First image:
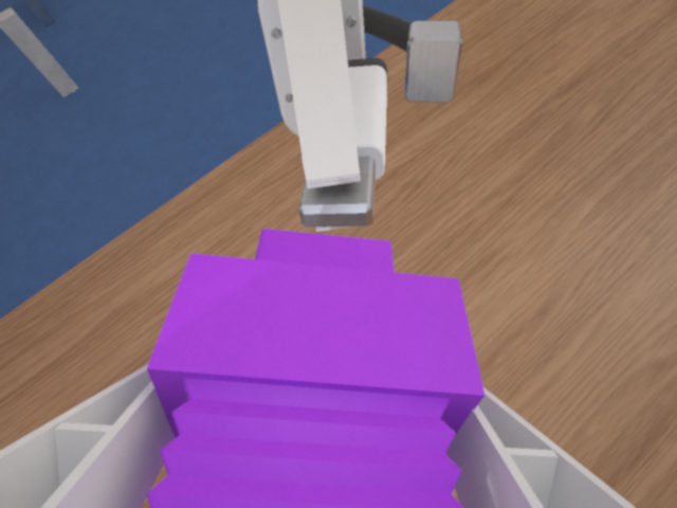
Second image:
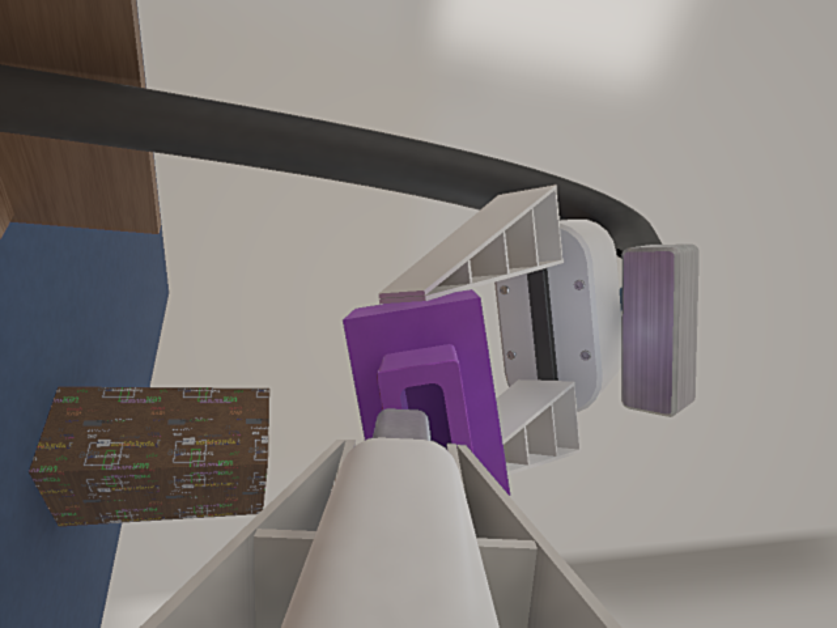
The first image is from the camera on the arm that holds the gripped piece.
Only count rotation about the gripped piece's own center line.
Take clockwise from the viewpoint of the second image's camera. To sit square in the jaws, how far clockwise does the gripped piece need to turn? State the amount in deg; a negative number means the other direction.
2
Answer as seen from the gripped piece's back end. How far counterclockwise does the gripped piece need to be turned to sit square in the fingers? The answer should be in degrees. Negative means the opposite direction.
2
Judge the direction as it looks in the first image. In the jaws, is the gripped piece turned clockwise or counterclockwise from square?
clockwise
